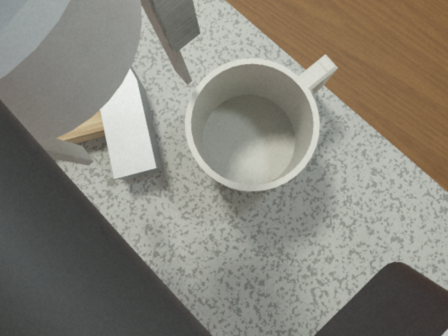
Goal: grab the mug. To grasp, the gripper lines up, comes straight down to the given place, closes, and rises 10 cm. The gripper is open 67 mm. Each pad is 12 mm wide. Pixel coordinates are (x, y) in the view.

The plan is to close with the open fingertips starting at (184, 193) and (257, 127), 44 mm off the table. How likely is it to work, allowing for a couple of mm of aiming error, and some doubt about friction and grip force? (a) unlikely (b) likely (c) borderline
b
